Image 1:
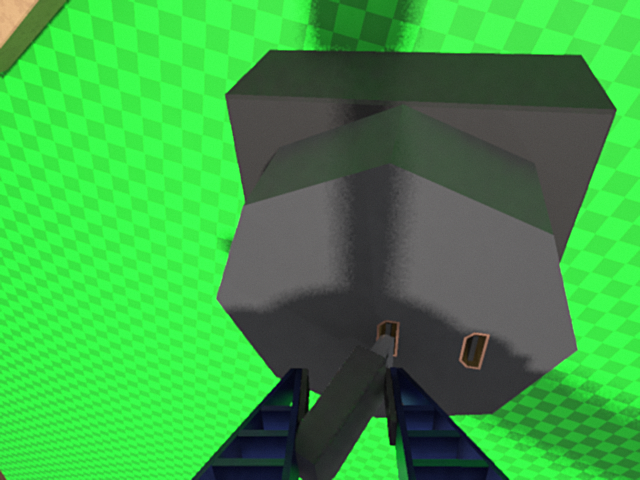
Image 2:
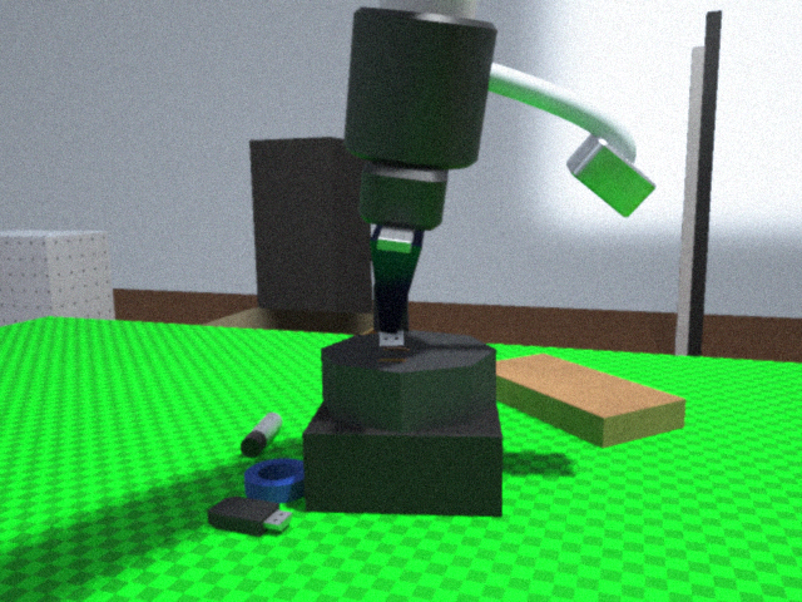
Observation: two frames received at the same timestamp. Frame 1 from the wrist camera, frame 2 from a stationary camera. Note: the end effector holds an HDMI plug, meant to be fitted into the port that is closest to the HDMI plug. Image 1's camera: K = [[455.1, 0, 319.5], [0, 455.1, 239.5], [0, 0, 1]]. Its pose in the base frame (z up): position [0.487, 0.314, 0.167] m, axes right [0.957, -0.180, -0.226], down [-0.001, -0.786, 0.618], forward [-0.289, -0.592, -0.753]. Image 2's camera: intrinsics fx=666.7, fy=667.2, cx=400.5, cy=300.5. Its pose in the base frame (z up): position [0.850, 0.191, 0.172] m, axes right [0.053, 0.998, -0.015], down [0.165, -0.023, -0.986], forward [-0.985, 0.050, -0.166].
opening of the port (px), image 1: (387, 338)
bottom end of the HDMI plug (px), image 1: (387, 348)
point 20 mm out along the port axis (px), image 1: (378, 397)
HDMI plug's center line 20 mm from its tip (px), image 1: (351, 401)
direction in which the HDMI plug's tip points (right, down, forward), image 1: [0.57, -0.57, 0.60]
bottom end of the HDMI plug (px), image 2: (391, 346)
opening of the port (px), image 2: (396, 349)
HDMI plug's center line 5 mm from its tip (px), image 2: (391, 338)
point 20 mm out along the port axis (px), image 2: (395, 316)
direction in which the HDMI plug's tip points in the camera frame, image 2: [0.02, 0.98, -0.21]
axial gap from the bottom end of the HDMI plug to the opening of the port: 2 mm
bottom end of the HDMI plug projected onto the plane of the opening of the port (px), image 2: (391, 349)
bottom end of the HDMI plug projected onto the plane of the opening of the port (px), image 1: (387, 343)
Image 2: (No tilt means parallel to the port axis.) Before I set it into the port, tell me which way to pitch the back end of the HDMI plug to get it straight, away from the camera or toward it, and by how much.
Toward the camera by 21.7°
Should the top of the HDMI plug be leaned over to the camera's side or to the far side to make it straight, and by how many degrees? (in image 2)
To the camera's side, 21.7 degrees.
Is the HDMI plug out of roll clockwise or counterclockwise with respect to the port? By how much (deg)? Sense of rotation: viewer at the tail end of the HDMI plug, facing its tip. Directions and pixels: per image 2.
0.0 degrees
